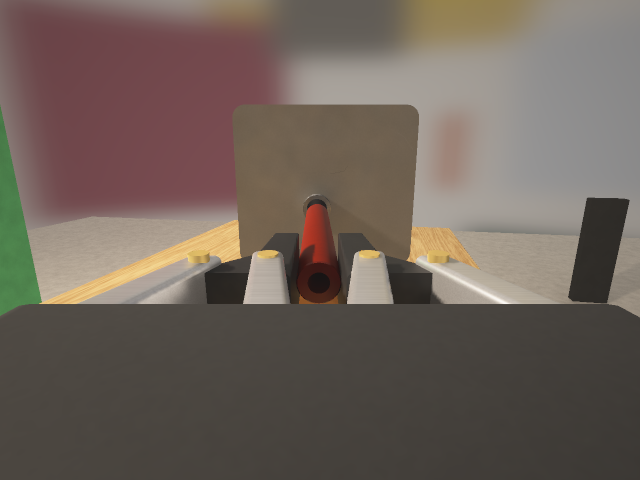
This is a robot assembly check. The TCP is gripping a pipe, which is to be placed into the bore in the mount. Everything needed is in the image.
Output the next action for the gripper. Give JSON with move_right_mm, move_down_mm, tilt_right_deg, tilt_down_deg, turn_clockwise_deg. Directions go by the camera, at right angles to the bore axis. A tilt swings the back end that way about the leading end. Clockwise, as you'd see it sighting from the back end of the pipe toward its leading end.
{"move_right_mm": -0.1, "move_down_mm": 0.0, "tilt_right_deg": 0, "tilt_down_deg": 0, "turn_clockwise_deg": 0}

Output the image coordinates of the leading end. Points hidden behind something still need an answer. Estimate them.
[317, 215]

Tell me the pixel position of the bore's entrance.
[316, 209]

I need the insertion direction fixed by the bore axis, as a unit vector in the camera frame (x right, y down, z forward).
[-0.01, -0.25, 0.97]

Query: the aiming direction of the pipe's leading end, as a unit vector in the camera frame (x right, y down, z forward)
[-0.01, -0.25, 0.97]

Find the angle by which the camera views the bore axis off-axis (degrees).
9°

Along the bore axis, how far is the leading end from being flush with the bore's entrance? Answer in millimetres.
Can't tell exactly from nearly end-on: roughly 4 to 27 mm. A side view would settle it.

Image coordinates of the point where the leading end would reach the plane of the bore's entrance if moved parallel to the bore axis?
[317, 209]

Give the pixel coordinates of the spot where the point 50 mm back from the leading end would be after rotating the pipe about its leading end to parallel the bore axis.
[317, 235]
